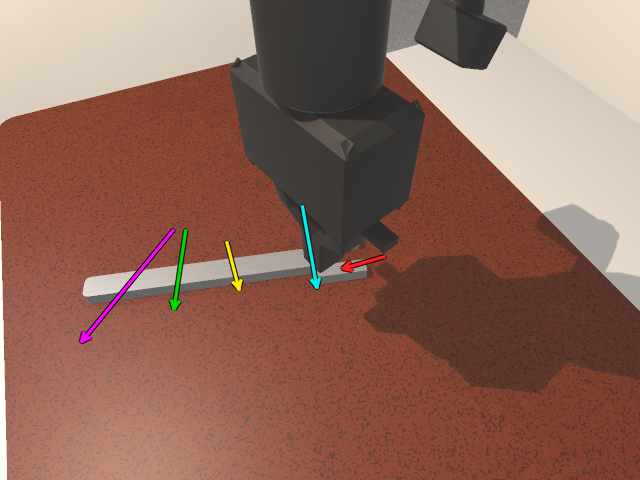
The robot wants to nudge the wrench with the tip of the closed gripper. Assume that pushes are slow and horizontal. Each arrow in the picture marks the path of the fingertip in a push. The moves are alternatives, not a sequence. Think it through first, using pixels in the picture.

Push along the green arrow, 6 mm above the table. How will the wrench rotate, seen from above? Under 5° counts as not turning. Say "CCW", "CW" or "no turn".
Center of mass: (240, 270)
Path: (185, 230) to (174, 308)
Looking along the push, its line passes 48 mm right of the center of mass.
Pushing on the right turns it counterclockwise.
Answer: CCW

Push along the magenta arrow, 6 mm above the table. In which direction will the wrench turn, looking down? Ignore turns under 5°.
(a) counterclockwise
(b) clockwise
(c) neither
Center of mass: (240, 270)
Path: (173, 230) to (81, 341)
Looking along the push, its line passes 73 mm right of the center of mass.
Pushing on the right turns it counterclockwise.
Answer: a

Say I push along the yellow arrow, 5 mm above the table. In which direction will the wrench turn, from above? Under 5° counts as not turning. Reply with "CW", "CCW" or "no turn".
Center of mass: (240, 270)
Path: (226, 242) to (239, 289)
Looking along the push, its line passes 5 mm right of the center of mass.
Pushing on the right turns it counterclockwise.
Answer: CCW
